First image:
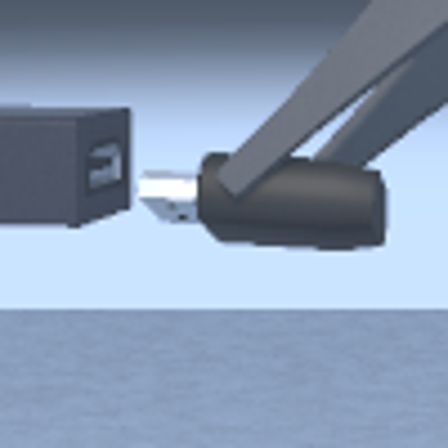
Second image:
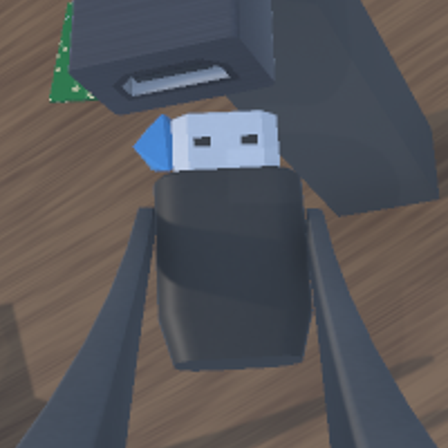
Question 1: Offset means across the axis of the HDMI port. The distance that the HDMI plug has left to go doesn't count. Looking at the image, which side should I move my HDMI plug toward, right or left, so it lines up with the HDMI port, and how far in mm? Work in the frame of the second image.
Left, 7 mm
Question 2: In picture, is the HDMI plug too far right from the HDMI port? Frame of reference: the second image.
Yes
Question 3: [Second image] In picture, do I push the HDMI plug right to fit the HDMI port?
No
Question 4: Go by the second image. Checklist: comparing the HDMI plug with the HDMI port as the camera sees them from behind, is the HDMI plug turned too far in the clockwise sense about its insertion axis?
Yes
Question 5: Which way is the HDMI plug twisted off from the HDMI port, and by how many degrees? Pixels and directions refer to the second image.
Clockwise, 22.0°
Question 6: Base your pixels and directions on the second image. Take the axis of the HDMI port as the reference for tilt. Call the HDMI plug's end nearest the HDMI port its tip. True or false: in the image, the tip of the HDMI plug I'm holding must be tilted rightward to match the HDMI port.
True
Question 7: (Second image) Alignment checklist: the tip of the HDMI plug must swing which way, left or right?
right
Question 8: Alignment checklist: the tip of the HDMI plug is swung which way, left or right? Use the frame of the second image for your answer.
left
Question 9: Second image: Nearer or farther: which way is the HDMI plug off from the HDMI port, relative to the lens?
Farther
